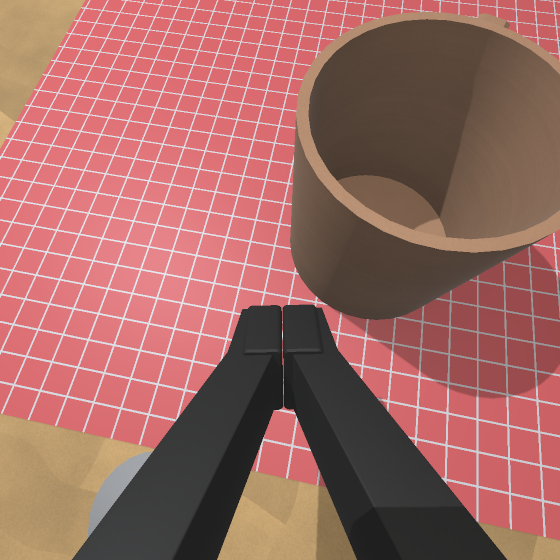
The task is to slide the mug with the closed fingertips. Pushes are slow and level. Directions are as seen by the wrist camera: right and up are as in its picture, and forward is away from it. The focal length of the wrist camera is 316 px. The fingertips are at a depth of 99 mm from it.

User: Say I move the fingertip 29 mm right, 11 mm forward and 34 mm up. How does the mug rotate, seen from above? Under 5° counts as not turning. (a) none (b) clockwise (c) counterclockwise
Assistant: a

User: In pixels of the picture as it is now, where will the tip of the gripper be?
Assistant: [365, 230]

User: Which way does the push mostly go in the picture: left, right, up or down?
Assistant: up

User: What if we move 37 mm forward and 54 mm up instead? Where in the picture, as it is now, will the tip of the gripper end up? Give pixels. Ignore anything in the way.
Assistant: [281, 193]

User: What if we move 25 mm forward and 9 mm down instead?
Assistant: [282, 345]
